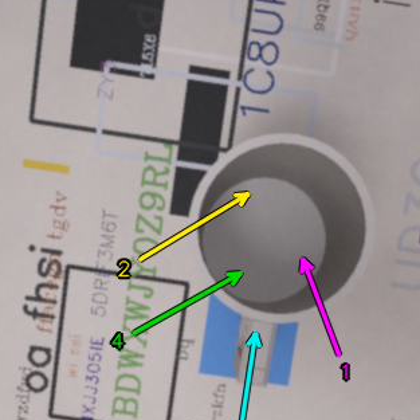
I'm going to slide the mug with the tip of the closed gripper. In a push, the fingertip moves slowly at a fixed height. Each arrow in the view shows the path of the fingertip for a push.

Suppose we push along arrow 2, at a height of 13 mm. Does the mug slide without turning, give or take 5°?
No
